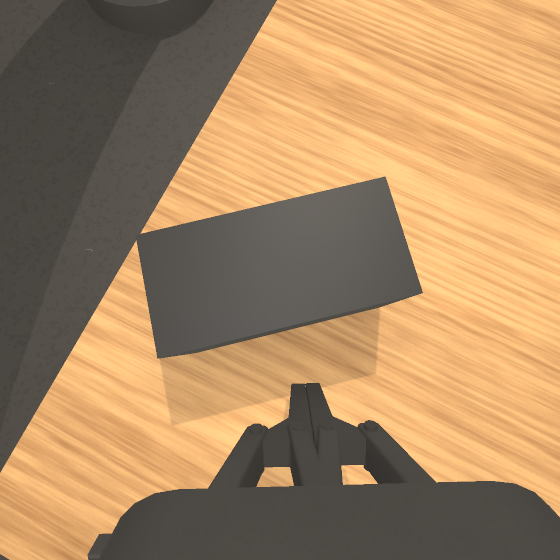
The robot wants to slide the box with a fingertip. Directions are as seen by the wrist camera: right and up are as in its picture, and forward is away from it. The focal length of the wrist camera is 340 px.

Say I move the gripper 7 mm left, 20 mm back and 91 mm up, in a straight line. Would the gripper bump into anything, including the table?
Yes.

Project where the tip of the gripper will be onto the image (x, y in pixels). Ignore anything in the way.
(291, 184)

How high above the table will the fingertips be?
50 mm

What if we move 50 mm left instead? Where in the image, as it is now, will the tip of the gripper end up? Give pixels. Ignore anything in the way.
(196, 393)
